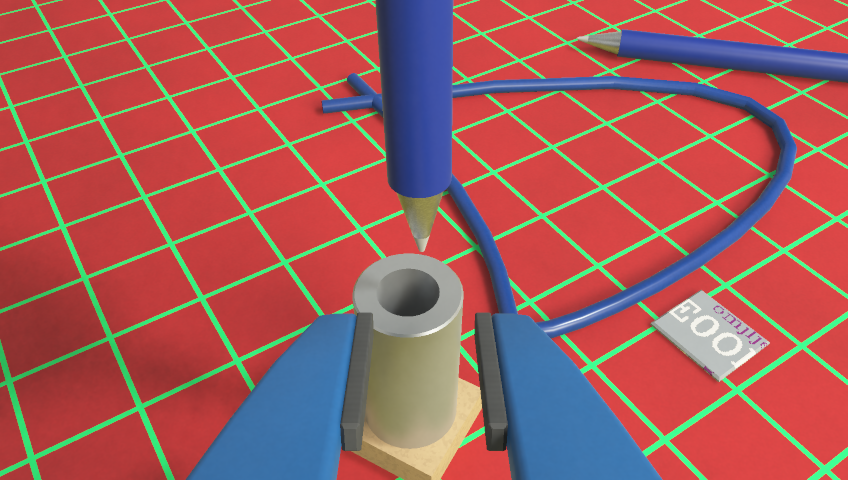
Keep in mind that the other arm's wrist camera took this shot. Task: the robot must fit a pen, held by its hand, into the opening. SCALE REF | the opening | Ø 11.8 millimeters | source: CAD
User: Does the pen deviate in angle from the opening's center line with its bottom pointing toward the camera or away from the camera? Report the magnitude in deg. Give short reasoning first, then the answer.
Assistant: If it were straight, the pen would be seen about 44° from end-on
It's seen about 46° from end-on
Its rear end leans 46 - 44 = 2° away from the camera, so its bottom points toward the camera
Answer: Toward, 2 deg
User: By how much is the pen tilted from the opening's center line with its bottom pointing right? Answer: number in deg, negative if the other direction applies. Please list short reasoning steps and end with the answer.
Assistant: Bottom at (421, 249)
30 mm back along its center line: (417, 101)
If it were straight, that would be at (421, 105)
The difference has a component of 4.2 px left
At about 6.86 px/mm, that's 4.2 / 6.86 = 0.6 mm
Its rear end leans asin(0.6 / 30) = 1° that way, so its bottom points right
Answer: 1
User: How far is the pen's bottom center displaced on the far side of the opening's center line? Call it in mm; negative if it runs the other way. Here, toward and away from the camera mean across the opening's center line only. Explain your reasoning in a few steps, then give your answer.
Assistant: Bottom at (421, 249), opening at (408, 291)
Gap along the axis ≈ 11.3 mm
Pushed straight in, it lands at (421, 292)
Its miss has a component of 0.8 px toward the camera
Scale that way ≈ 4.08 px/mm
Offset = 0.8 / 4.08 = 0.2 mm
Answer: -0.2
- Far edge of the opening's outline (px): (407, 268)
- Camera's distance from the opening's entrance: 13.6 cm
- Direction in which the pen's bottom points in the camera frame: [0.02, 0.73, 0.68]
